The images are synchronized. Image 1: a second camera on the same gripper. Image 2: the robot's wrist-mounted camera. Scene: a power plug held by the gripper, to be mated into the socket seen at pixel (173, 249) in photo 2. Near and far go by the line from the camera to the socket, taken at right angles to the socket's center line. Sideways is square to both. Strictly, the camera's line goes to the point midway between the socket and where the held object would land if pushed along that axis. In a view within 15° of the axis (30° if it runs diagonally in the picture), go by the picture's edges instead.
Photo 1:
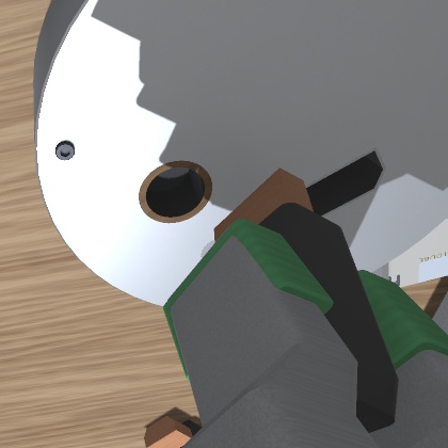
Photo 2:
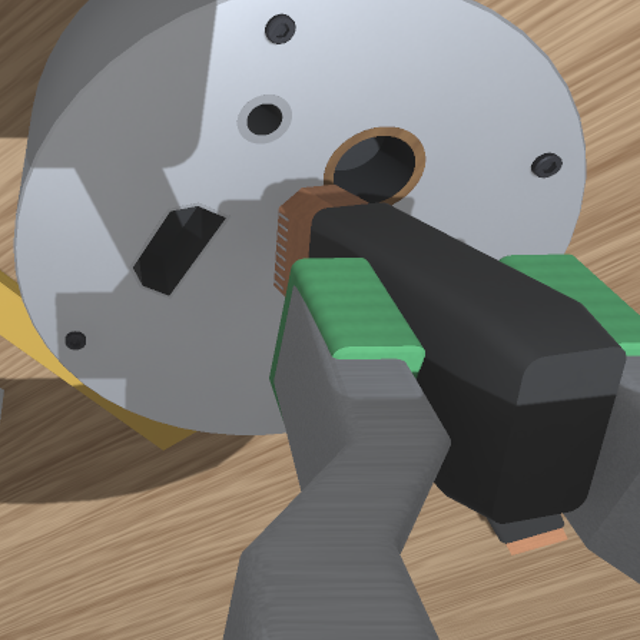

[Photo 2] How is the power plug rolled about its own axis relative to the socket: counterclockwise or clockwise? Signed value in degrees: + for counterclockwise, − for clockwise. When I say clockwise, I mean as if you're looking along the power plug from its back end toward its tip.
27
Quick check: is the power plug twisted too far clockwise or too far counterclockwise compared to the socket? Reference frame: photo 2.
counterclockwise
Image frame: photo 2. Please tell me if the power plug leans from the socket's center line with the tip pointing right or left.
Left
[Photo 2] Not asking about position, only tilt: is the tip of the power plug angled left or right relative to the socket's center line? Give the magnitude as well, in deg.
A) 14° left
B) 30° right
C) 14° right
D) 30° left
A
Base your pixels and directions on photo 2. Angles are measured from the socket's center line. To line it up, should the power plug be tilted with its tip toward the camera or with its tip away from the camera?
Tilt it 9° with its tip toward the camera.
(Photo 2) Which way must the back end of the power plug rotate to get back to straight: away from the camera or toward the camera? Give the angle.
Away from the camera, 9°
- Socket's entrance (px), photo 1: (335, 190)
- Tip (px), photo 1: (263, 209)
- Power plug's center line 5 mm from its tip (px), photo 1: (265, 222)
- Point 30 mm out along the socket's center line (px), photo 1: (415, 262)
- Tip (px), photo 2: (302, 243)
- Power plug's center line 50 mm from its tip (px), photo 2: (519, 410)
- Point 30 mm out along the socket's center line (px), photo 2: (196, 353)
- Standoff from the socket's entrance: 11 mm
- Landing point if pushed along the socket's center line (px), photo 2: (285, 212)
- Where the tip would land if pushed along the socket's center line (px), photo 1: (245, 187)
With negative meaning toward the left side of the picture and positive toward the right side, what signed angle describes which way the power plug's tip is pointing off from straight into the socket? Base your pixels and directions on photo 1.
+15°
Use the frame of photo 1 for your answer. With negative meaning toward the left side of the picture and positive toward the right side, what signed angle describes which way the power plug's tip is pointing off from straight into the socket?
+15°
